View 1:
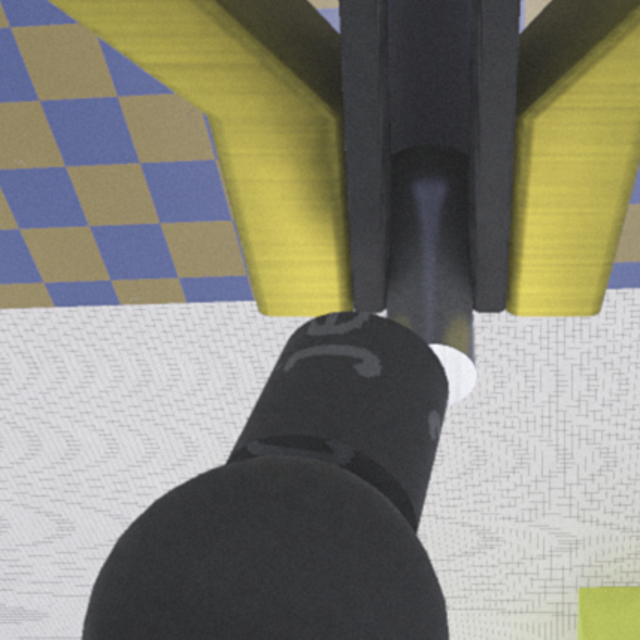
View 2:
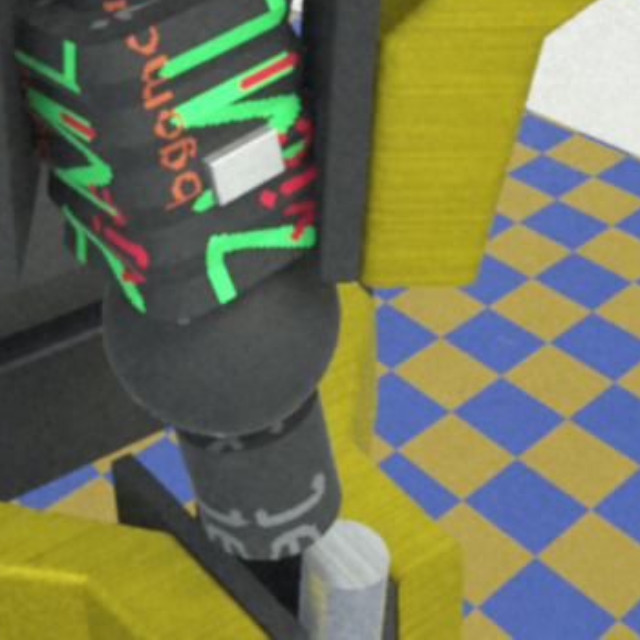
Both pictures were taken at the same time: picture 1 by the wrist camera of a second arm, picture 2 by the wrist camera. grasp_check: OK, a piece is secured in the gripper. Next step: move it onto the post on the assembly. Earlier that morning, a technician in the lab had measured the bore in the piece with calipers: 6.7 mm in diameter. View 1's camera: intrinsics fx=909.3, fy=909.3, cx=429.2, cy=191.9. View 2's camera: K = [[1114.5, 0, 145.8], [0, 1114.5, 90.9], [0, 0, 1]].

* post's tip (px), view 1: (429, 377)
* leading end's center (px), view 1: (364, 378)
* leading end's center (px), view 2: (271, 503)
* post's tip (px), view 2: (345, 553)
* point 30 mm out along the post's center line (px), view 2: (374, 213)
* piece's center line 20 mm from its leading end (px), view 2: (212, 287)
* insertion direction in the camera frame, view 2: [0.02, 0.89, 0.45]
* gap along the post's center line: 3.7 mm
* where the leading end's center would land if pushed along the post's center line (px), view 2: (269, 539)
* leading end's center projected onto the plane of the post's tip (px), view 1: (368, 334)

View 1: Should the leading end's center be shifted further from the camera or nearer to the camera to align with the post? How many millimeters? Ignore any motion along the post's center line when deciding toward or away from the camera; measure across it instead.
3.9 mm further

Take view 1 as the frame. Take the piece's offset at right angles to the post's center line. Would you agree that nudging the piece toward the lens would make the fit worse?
Yes

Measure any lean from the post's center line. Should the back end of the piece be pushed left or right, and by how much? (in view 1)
Right, 11°

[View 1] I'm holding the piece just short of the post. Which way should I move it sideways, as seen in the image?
Right.

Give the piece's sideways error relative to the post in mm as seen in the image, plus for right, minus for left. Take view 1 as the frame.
-4.1 mm

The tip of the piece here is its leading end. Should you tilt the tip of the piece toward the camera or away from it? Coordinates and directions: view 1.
toward

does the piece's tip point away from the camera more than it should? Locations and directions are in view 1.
yes

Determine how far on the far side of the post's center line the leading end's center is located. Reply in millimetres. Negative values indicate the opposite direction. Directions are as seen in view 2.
0.4

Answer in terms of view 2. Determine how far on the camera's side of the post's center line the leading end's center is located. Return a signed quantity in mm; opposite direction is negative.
-0.4
